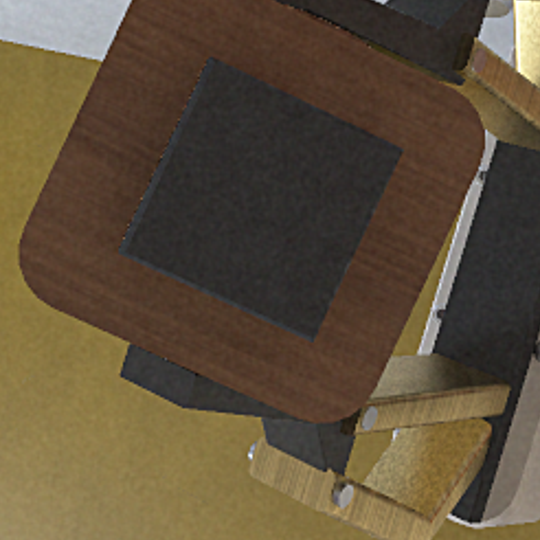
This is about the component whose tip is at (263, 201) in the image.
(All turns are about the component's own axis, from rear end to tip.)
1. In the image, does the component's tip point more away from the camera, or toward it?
Toward
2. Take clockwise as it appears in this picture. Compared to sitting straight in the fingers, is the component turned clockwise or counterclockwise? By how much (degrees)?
Clockwise, 8°
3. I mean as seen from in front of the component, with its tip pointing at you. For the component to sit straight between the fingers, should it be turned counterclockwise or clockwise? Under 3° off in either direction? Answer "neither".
Counterclockwise
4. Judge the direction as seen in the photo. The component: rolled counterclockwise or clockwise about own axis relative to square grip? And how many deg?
Clockwise, 8°
